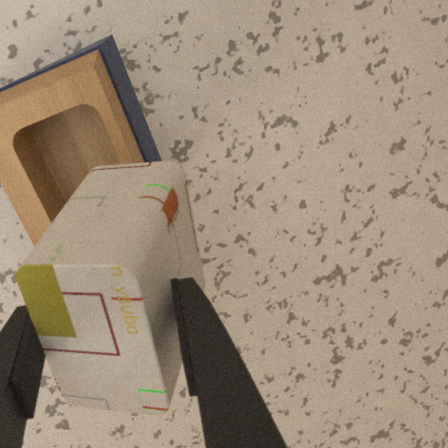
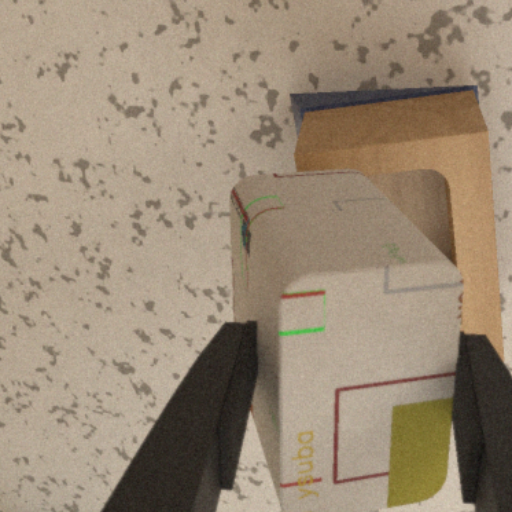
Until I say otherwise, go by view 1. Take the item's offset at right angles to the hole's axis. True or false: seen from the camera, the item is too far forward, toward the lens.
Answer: False
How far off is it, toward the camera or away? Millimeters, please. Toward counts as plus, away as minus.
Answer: -6.0 mm
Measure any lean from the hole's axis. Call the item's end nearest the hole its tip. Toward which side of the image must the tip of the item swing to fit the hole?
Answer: Left
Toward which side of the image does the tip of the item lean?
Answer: Right
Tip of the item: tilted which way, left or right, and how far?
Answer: 16° to the right
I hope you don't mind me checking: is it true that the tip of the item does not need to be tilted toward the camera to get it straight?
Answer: Yes
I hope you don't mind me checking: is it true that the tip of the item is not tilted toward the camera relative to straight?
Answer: No
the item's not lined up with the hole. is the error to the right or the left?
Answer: to the right
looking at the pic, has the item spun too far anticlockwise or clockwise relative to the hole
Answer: clockwise
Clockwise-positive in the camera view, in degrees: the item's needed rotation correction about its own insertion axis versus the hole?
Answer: -10°
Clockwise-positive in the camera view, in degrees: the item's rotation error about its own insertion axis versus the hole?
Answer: 10°
